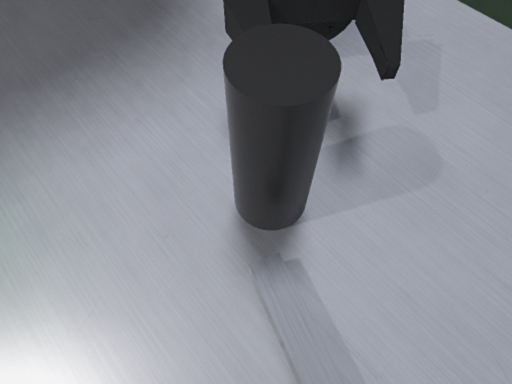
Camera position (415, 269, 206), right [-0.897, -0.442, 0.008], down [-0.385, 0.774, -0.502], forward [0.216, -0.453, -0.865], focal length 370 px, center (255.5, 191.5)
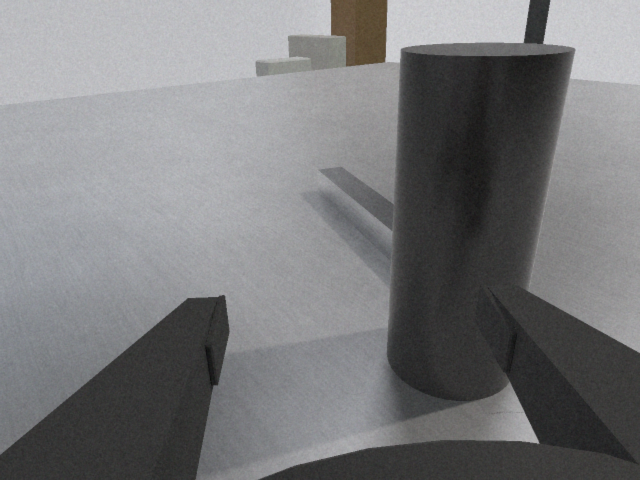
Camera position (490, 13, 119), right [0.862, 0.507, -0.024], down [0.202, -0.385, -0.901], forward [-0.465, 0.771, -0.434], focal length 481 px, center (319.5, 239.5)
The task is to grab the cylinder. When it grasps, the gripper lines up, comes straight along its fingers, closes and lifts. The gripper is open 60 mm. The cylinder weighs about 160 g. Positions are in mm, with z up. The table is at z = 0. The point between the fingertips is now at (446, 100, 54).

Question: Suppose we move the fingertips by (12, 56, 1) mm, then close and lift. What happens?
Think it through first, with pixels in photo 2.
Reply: Open fingertips: (372, 233) and (560, 226)
Their height above the table: 55 mm
Way in: clear.
The fingers overlap it by 18 mm from their tips.
Width at the pads: 44 mm
Once gripped, the pads press on it about 15° from head-on.
Weight: about 160 g
Center of mass: (463, 225)
The pads can hold that.
Answer: It's held firmly, and lifts cleanly.

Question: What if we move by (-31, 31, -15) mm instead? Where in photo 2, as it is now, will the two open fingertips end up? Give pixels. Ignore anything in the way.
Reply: (221, 279) and (401, 272)

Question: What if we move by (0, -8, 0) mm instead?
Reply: (205, 330) and (468, 319)

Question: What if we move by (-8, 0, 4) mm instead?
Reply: (200, 290) and (445, 280)

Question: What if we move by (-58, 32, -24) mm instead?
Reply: (168, 282) and (331, 276)
